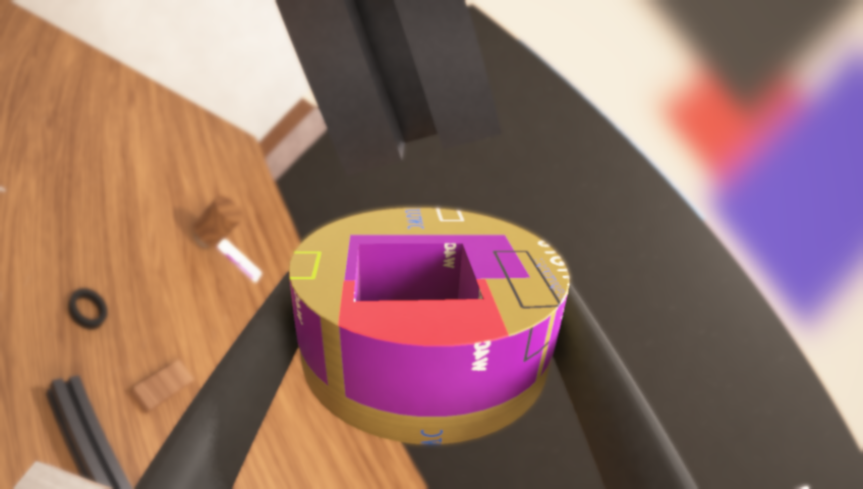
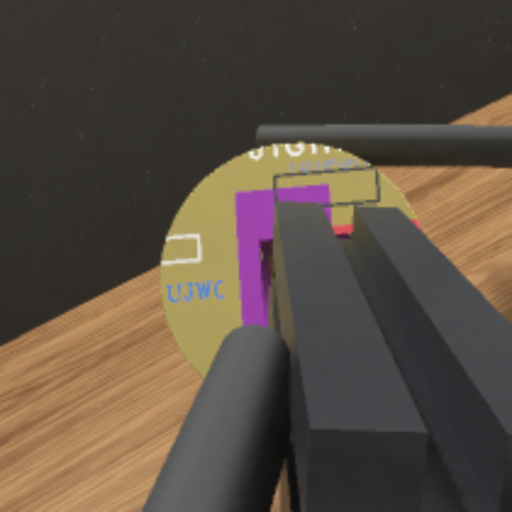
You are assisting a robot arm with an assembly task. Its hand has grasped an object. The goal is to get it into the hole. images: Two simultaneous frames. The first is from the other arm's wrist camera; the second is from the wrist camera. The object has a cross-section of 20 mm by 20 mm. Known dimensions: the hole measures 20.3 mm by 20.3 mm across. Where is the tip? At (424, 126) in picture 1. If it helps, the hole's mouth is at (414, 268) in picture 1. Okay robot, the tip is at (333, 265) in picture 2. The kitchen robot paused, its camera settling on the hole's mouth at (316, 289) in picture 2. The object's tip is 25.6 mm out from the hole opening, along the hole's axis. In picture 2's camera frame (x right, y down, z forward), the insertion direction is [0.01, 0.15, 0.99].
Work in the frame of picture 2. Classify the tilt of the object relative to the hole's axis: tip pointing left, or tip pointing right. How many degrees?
8° left

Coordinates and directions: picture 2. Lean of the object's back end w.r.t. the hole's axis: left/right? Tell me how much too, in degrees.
8° right

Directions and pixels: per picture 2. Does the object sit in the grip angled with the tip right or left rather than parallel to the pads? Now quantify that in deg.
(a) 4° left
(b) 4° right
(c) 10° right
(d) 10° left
d

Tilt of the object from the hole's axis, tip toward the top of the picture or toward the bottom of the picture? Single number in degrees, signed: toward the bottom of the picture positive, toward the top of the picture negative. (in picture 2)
-20

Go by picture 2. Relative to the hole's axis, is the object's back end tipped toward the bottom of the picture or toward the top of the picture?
Down

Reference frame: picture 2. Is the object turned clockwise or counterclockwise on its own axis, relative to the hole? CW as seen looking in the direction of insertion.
Clockwise

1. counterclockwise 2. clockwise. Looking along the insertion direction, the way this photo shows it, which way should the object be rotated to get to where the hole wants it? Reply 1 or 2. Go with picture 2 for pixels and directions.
1

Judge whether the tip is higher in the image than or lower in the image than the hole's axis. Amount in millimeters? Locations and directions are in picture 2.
0.6 mm higher
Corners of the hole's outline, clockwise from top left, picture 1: (358, 243), (462, 243), (484, 299), (353, 301)
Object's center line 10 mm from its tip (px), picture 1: (402, 61)
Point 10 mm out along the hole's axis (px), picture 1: (416, 215)
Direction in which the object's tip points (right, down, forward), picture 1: [0.29, 0.79, 0.55]
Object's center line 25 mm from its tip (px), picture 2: (346, 299)
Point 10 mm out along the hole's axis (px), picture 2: (311, 282)
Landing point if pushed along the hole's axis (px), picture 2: (343, 286)
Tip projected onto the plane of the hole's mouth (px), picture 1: (418, 283)
